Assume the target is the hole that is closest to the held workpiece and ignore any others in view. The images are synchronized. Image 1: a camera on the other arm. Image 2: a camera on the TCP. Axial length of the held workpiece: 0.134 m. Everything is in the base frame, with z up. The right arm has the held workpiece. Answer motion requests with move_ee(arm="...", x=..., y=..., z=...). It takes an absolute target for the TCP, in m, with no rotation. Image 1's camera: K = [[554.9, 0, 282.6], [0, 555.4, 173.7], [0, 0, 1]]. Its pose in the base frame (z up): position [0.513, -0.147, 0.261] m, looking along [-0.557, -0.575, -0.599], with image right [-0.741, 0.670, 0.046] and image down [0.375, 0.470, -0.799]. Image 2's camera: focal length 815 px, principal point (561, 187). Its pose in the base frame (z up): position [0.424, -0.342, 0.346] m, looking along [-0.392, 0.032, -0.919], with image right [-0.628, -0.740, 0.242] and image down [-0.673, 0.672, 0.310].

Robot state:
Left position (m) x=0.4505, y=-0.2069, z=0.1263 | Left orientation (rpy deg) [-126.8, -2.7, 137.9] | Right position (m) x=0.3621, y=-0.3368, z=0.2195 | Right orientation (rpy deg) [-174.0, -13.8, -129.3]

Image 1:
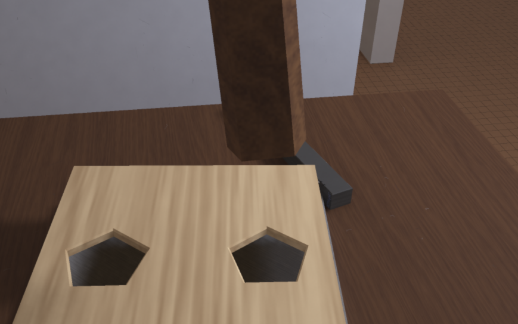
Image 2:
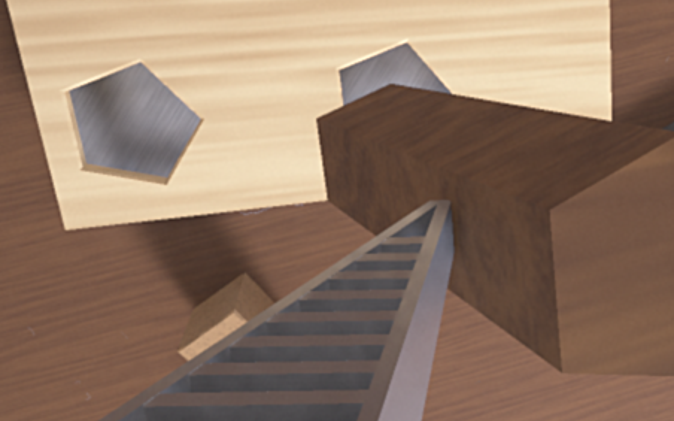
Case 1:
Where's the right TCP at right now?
x=0.3621, y=-0.3368, z=0.2195
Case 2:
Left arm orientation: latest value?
[-126.8, -2.7, 137.9]
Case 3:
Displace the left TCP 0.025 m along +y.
move_ee(arm="left", x=0.4505, y=-0.1819, z=0.1263)
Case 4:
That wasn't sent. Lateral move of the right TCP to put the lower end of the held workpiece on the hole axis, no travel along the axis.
move_ee(arm="right", x=0.3543, y=-0.3410, z=0.2195)
